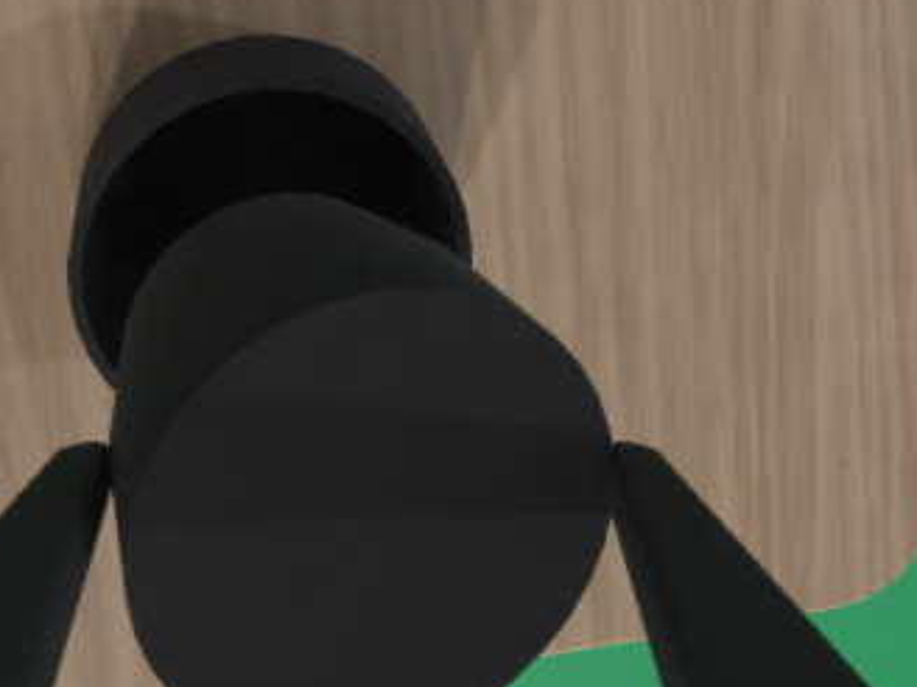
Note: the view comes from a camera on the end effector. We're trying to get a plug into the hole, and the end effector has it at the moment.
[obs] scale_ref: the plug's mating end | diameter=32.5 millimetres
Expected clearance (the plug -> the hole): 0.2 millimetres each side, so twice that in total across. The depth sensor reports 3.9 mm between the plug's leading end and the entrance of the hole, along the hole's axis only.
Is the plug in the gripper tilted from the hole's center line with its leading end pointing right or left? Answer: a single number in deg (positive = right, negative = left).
-10
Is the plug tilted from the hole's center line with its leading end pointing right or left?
Left
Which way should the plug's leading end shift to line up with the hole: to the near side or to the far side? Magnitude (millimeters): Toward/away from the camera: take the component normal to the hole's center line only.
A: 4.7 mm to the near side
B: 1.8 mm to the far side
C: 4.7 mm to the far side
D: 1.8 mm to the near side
A
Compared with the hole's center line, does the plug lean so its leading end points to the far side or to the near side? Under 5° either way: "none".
none
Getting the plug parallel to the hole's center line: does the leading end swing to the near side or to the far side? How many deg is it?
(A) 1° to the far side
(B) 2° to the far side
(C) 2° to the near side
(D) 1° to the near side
B
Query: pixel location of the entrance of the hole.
(273, 270)
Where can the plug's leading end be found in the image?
(277, 340)
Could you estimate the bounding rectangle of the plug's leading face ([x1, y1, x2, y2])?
[122, 193, 423, 480]
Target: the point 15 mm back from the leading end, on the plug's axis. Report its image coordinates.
(327, 429)
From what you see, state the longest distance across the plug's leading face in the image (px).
316
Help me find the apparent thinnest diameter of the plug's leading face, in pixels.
272
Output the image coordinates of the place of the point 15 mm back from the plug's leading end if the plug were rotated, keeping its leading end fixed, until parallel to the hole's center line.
(292, 432)
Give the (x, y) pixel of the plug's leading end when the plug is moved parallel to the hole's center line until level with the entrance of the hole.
(274, 320)
